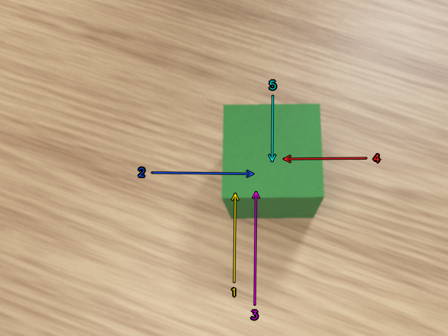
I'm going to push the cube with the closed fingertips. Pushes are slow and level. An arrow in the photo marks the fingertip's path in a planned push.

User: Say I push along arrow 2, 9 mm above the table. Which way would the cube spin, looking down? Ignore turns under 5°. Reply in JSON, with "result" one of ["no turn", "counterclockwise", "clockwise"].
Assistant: {"result": "no turn"}
